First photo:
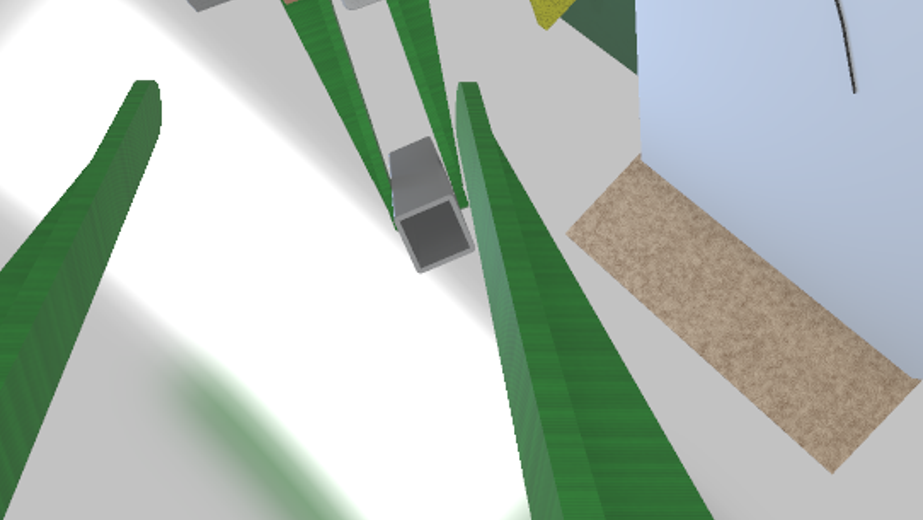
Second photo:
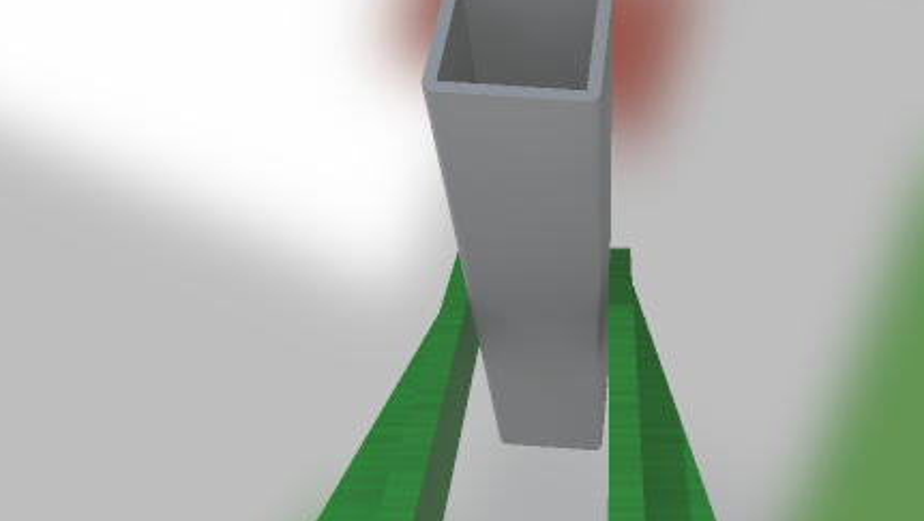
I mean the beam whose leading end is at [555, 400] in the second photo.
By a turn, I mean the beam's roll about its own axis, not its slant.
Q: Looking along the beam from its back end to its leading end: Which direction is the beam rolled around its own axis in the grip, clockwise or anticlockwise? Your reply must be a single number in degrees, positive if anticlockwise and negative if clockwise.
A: -4

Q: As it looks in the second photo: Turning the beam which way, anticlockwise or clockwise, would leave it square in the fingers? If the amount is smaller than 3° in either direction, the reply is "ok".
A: Anticlockwise
